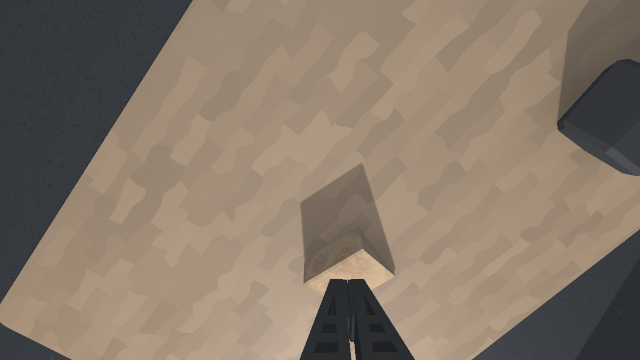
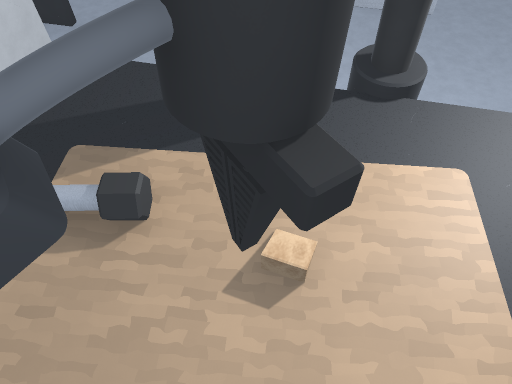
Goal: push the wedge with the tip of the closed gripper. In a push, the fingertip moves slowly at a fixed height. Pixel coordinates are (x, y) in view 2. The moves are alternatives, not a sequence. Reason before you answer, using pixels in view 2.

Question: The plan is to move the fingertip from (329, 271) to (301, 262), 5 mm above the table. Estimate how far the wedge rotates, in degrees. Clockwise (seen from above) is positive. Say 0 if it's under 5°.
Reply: Center of mass: (288, 255)
The line of the push goes through the center of mass.
That leaves almost no lever to turn it.
Answer: 0

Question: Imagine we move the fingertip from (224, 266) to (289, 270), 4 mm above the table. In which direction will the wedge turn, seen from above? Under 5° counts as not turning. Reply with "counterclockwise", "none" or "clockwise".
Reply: Center of mass: (288, 255)
Looking along the push, its line passes 12 mm right of the center of mass.
Pushing on the right turns it counterclockwise.
Answer: counterclockwise

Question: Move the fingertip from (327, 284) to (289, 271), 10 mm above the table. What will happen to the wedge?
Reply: Center of mass: (288, 255)
Looking along the push, its line passes 14 mm left of the center of mass.
Pushing on the left turns it clockwise.
Answer: It slides, and turns clockwise by about 35° (seen from above).

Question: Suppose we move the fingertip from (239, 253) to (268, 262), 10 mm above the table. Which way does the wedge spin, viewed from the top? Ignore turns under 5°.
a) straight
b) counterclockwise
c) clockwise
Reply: Center of mass: (288, 255)
Looking along the push, its line passes 13 mm right of the center of mass.
Pushing on the right turns it counterclockwise.
Answer: b
